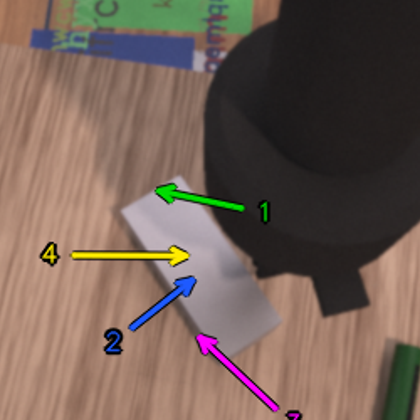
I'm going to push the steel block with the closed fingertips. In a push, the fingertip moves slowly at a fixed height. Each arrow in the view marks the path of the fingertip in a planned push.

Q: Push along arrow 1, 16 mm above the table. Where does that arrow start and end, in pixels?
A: From (241, 208) to (158, 190)

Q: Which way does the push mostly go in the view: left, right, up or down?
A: left

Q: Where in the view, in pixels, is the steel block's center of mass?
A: (200, 272)

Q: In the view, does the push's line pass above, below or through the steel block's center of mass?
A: Above it

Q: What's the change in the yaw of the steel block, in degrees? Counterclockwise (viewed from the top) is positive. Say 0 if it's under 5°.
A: 17
